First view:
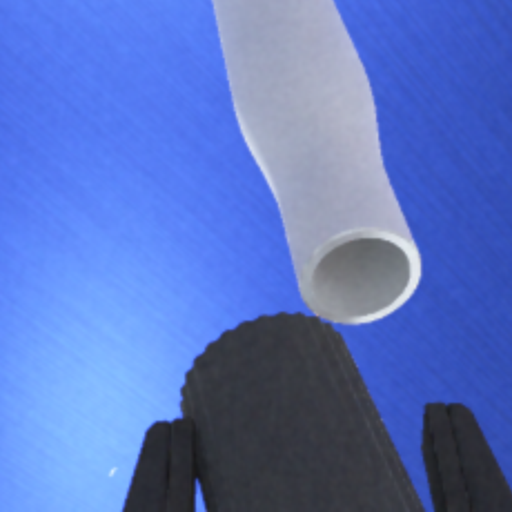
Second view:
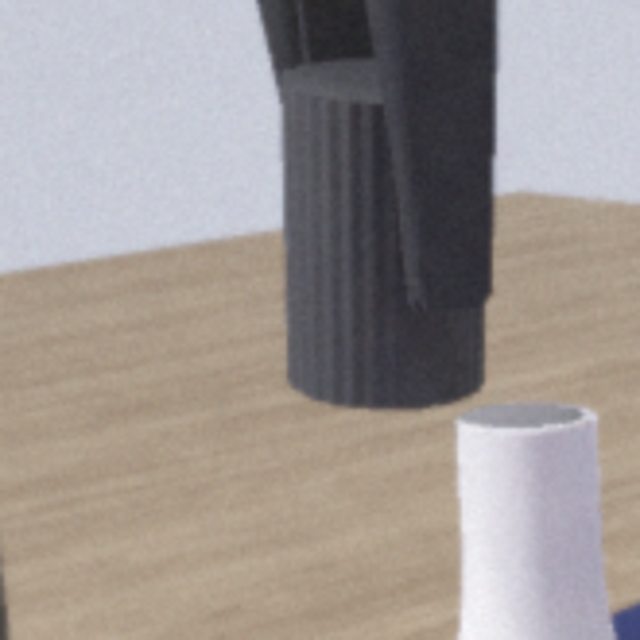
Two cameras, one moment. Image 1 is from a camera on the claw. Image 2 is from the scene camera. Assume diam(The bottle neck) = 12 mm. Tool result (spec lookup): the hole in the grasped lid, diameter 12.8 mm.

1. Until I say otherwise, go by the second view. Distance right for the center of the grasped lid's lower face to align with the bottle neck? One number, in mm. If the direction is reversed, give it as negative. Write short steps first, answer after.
Leading end at (386, 380), bottle neck at (526, 416)
Gap along the axis ≈ 2.4 mm
Pushed straight on, it lands at (387, 406)
Its miss has a component of 137.6 px left
Scale that way ≈ 11.63 px/mm
Offset = 137.6 / 11.63 = 11.8 mm
So: 11.8
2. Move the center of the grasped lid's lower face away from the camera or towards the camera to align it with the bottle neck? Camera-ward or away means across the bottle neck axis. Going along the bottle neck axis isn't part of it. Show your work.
The second view: leading end at (386, 380), bottle neck at (526, 416)
The first view: leading end at (266, 381), bottle neck at (361, 278)
Let g be the gap along the axis, d the offset away from the second view's camera, and s the offset to the right in the second view
s ≈ -11.8 mm
In the second view it looks 3.5 mm out along the axis: 0.98 g + 0.2 d = 3.5
In the first view it looks -11.7 mm across the axis (right is positive): -0.83 d + 0.56 s = -11.7
Solving: g = 2.3 mm, d = 6.1 mm
So: Towards
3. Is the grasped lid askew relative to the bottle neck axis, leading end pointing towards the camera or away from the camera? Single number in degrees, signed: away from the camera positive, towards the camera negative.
7
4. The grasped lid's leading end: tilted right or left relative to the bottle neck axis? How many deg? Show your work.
Leading end at (386, 380)
20 mm back along its center line: (384, 151)
If it were straight, that would be at (370, 146)
The difference has a component of 14.0 px right
At about 11.99 px/mm, that's 14.0 / 11.99 = 1.2 mm
Its rear end leans asin(1.2 / 20) = 3° that way, so its leading end points left
So: Left, 3°
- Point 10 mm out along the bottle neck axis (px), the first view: (387, 359)
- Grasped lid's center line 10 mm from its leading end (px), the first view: (297, 468)
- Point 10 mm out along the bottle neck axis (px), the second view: (520, 299)
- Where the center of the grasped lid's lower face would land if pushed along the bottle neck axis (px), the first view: (262, 362)
